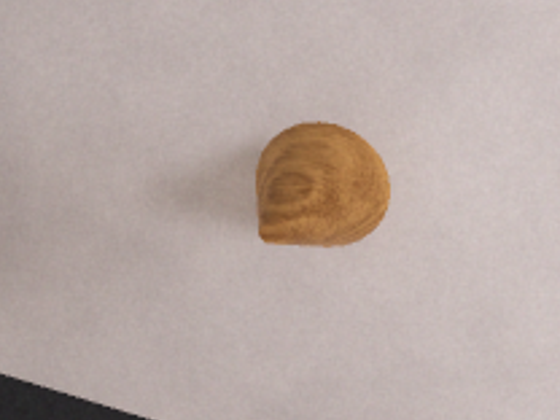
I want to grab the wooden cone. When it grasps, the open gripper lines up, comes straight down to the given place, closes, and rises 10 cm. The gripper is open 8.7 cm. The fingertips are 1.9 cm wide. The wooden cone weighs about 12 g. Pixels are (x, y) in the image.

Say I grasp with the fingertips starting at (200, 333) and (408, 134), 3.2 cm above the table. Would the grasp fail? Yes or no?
No
